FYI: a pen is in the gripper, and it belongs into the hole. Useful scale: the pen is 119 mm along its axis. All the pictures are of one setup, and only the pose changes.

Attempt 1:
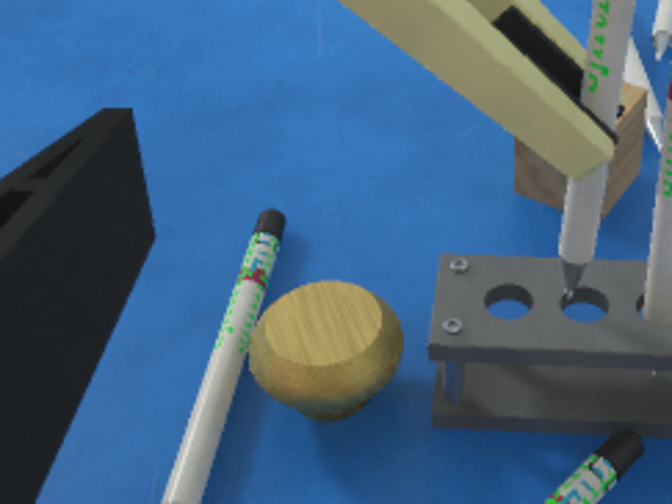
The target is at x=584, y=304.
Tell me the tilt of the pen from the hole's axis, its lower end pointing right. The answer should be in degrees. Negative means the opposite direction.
-4
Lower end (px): x=568, y=298
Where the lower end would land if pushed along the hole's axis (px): x=568, y=304

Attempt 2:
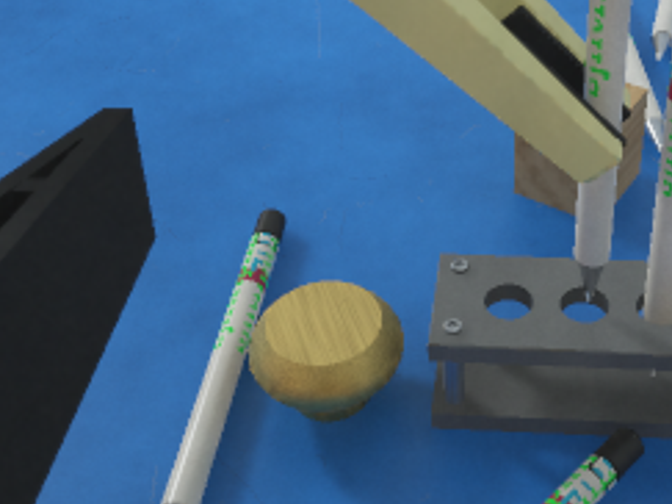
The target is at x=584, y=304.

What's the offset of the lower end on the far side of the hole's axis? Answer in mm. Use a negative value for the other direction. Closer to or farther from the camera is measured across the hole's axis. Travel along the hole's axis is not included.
-1.2

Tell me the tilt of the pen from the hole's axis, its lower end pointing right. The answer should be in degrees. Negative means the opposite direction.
0
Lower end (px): x=588, y=300
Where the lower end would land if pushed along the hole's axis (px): x=588, y=308

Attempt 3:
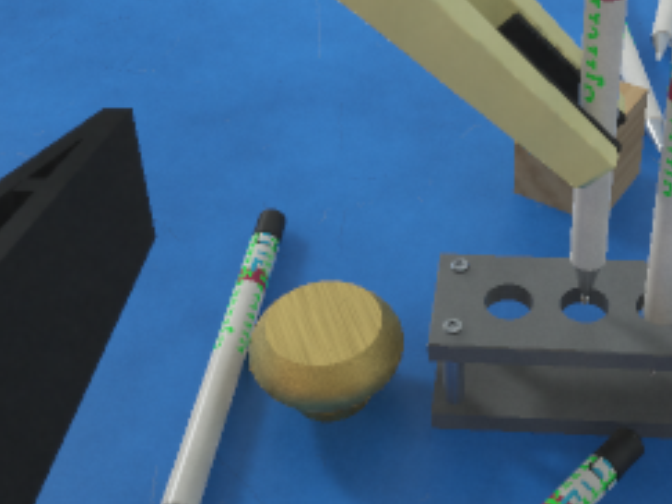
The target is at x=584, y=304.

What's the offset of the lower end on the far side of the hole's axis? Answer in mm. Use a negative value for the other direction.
0.0

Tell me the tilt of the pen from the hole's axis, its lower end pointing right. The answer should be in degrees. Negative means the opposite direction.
0
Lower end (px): x=584, y=304
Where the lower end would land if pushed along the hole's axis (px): x=584, y=304

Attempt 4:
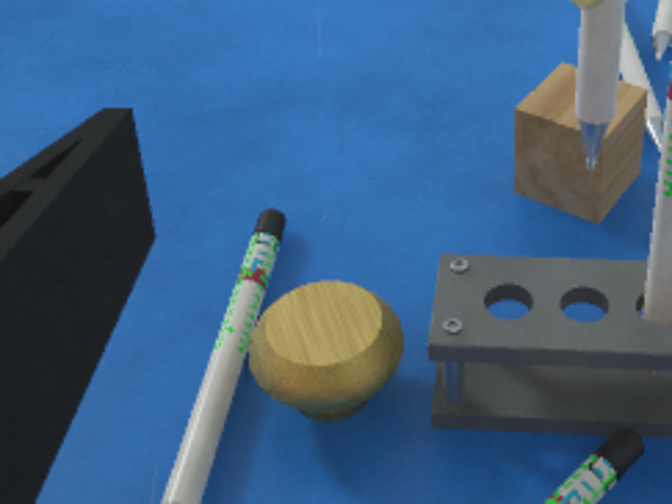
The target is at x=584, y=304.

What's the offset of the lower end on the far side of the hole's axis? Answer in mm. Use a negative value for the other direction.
-8.2

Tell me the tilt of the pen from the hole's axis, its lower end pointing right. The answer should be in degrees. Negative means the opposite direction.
0
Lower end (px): x=590, y=170
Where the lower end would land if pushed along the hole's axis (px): x=579, y=328

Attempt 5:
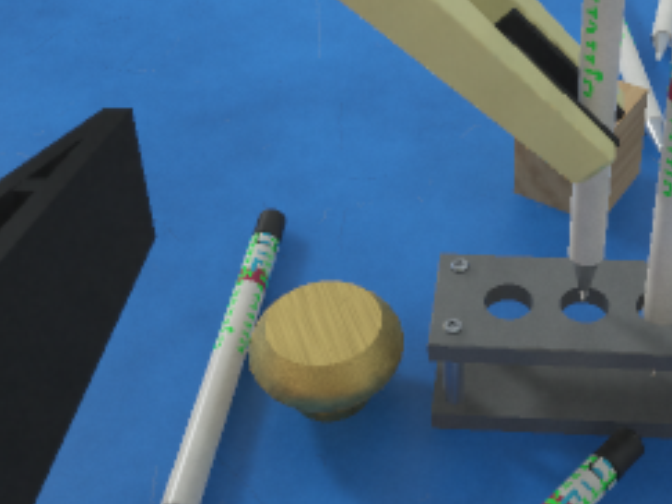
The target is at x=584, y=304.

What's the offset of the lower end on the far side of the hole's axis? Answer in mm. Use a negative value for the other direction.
+0.6

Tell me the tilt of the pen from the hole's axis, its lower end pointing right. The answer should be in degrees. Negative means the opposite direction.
0
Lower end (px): x=583, y=299
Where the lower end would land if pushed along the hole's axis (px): x=582, y=302

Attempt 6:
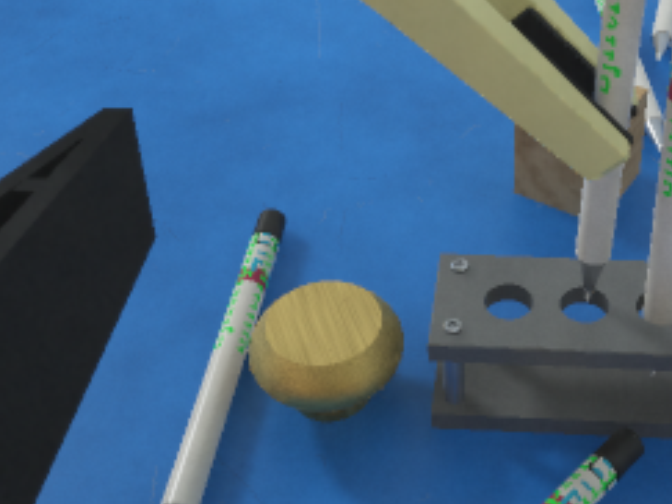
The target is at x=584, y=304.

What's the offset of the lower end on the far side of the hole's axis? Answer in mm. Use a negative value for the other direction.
+1.5

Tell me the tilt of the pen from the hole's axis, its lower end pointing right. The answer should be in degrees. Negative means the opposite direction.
-2
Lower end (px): x=587, y=299
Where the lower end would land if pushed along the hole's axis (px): x=587, y=300
